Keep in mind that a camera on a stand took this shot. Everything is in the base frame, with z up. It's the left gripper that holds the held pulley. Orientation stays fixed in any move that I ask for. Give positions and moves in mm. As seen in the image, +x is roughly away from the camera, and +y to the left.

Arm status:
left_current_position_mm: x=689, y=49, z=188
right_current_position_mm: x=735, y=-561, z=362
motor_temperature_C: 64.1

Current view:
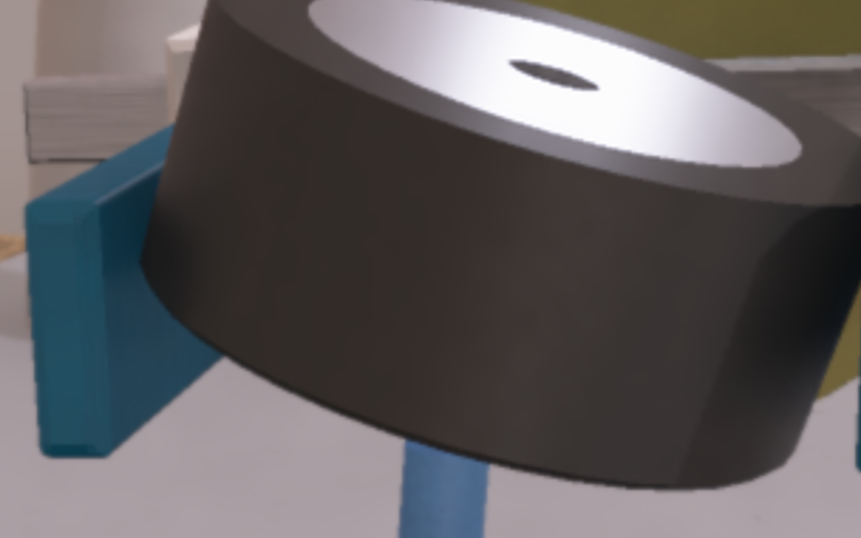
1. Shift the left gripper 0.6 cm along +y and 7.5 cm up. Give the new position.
x=689, y=55, z=263

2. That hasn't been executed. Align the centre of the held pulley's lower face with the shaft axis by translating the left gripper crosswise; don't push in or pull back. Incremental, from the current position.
x=4, y=0, z=0
